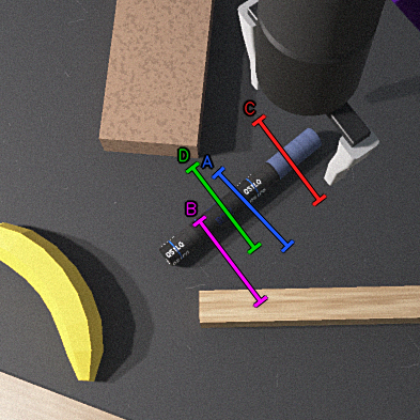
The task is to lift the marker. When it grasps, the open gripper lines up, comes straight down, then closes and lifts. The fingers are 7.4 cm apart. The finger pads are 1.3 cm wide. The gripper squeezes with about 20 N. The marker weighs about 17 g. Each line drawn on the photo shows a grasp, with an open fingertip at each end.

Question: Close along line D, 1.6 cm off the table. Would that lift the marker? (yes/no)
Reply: no
